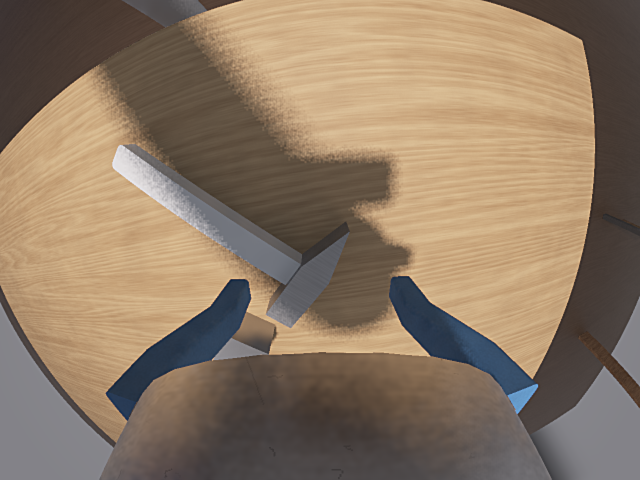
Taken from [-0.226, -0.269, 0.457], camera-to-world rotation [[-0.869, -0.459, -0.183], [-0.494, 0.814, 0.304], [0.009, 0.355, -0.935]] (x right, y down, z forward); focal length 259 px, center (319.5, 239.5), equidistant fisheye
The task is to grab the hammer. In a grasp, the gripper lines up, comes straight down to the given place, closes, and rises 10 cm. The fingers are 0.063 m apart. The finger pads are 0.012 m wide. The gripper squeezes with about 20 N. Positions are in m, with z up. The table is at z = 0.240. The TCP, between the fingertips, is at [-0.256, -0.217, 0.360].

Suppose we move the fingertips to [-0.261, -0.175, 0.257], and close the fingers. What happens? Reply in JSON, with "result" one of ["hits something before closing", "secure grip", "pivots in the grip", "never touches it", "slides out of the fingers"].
{"result": "hits something before closing"}

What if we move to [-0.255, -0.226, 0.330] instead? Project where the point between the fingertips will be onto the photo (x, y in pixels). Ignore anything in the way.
[325, 247]

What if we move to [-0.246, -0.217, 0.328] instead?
[303, 251]

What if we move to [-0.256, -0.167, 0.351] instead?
[276, 346]

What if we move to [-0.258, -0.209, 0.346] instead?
[315, 288]

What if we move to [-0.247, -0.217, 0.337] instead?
[304, 258]

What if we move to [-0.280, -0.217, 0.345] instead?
[359, 293]

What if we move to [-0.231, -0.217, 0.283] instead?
[286, 215]

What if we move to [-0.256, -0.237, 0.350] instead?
[341, 245]
